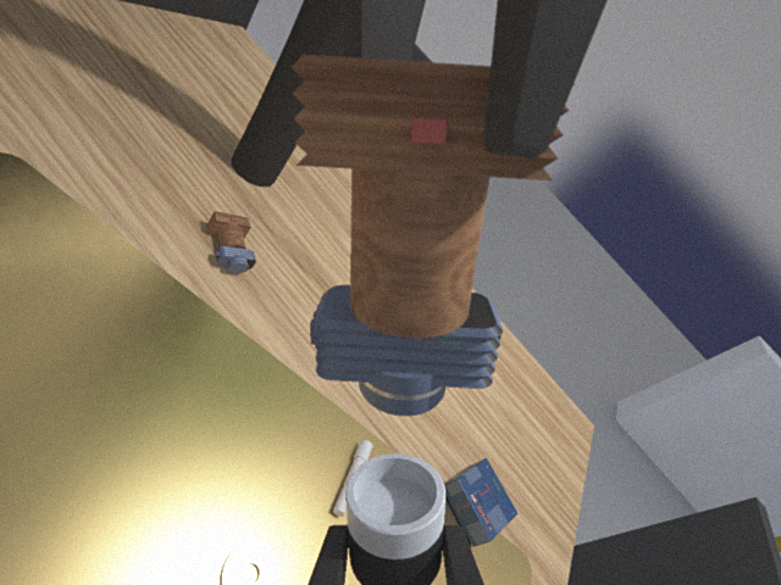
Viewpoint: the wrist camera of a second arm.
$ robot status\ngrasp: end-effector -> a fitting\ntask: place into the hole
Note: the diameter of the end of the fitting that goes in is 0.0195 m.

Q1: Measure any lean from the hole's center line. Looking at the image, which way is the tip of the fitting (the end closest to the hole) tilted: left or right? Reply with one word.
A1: left

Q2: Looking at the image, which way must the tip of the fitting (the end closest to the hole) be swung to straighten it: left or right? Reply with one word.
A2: right

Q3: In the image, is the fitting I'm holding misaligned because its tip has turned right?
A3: No

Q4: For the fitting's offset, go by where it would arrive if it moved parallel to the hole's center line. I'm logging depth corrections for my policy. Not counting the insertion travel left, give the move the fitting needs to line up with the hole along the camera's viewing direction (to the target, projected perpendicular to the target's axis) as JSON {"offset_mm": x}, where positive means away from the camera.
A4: {"offset_mm": -0.9}

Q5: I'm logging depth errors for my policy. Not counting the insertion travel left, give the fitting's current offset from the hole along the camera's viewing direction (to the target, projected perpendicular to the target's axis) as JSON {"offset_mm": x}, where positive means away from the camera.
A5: {"offset_mm": 0.9}

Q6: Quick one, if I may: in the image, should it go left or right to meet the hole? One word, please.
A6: left

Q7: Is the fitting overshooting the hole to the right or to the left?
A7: right

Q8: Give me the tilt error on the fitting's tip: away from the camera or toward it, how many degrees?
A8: Away from the camera, 5°
